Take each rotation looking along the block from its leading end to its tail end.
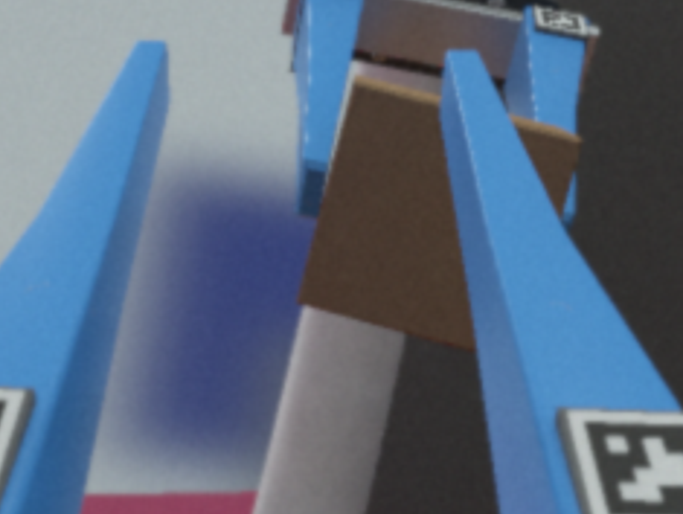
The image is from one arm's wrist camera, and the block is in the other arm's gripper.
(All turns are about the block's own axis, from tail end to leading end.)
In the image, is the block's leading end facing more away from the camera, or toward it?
toward

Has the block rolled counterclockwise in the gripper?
no
